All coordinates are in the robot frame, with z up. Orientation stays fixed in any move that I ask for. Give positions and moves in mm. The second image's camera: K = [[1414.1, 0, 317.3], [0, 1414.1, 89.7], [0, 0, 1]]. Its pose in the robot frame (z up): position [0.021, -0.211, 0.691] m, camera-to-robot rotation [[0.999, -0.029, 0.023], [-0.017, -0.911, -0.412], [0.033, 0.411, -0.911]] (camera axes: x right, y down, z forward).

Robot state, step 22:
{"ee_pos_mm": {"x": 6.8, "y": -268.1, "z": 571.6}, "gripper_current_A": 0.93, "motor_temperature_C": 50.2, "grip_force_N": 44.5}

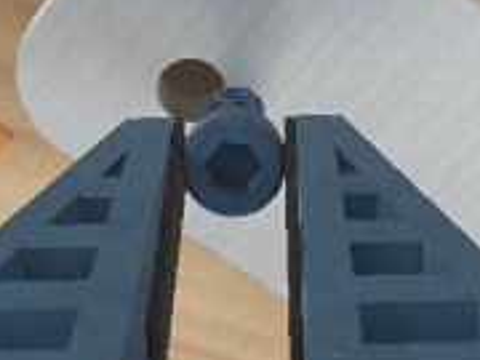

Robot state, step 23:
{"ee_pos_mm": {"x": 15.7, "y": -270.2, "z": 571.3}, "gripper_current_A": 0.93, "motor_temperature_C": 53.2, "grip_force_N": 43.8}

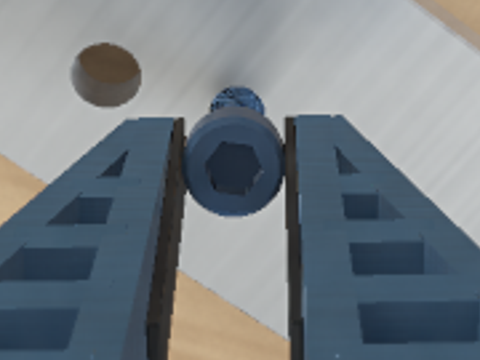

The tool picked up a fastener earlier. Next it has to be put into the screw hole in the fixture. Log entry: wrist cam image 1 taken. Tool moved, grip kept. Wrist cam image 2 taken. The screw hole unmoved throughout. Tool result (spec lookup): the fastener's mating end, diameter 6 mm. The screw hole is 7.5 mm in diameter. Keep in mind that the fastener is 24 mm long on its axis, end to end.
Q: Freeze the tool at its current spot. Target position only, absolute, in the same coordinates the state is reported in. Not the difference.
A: {"x": 15.7, "y": -270.2, "z": 571.3}

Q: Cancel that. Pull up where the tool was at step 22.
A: {"x": 6.8, "y": -268.1, "z": 571.6}

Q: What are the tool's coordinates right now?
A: {"x": 15.7, "y": -270.2, "z": 571.3}

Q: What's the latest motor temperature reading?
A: 53.2 C
